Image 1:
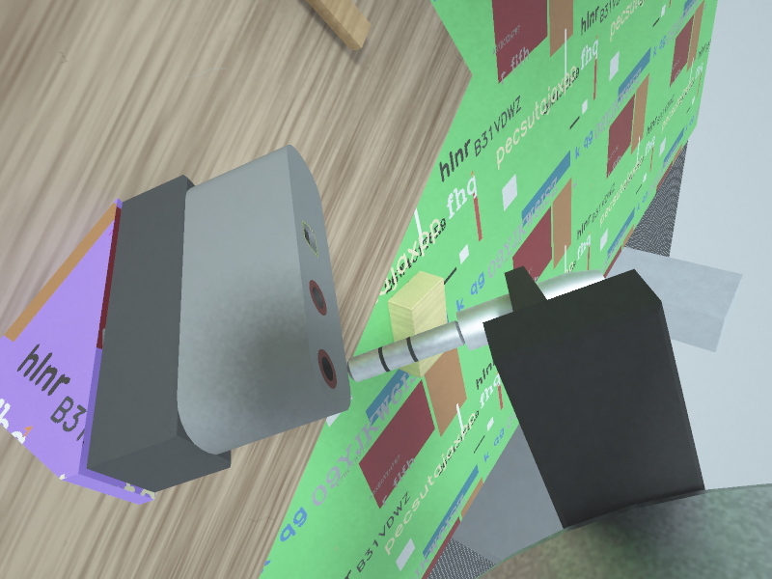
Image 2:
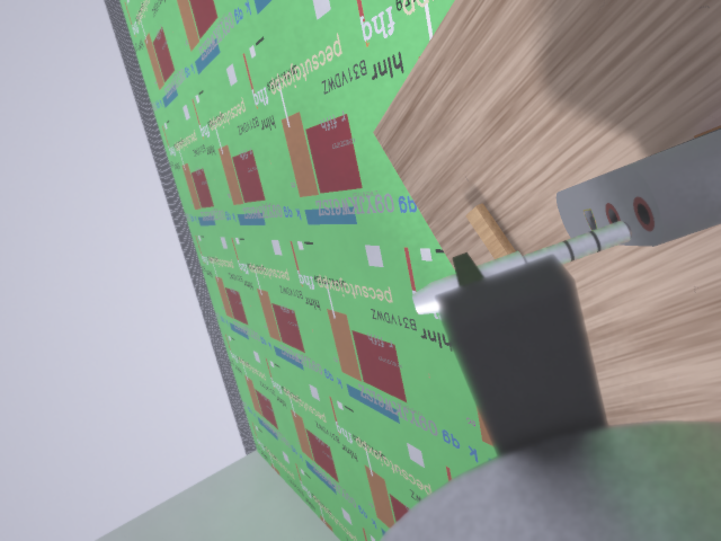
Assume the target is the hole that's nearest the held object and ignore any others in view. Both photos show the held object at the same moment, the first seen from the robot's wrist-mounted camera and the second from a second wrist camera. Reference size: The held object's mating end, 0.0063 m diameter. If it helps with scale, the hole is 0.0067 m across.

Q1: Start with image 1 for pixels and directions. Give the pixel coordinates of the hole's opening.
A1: (327, 368)

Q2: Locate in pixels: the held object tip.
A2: (350, 371)

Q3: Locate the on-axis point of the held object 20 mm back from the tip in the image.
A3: (424, 345)

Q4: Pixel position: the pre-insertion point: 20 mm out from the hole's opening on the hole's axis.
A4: (398, 343)

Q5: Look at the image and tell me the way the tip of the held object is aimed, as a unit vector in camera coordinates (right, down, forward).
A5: [-0.92, 0.35, 0.19]

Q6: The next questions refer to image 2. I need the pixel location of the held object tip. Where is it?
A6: (627, 229)

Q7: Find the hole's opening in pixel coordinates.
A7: (643, 214)

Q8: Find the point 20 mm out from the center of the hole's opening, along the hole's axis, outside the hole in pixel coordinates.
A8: (574, 238)

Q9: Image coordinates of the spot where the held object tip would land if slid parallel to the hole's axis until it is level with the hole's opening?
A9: (653, 220)

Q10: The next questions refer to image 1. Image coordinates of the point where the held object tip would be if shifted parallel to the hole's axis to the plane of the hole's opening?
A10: (325, 380)

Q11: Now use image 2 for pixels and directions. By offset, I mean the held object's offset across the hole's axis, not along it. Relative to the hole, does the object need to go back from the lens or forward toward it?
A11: Back from the lens, 4.1 mm.

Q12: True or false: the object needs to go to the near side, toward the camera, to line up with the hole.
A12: False

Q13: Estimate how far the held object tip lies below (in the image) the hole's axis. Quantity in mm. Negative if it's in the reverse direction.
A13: +2.7

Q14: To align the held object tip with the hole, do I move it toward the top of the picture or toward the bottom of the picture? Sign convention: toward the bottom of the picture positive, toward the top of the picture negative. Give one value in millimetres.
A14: -2.7

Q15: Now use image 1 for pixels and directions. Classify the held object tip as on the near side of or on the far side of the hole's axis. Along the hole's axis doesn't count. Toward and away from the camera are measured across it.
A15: Near side
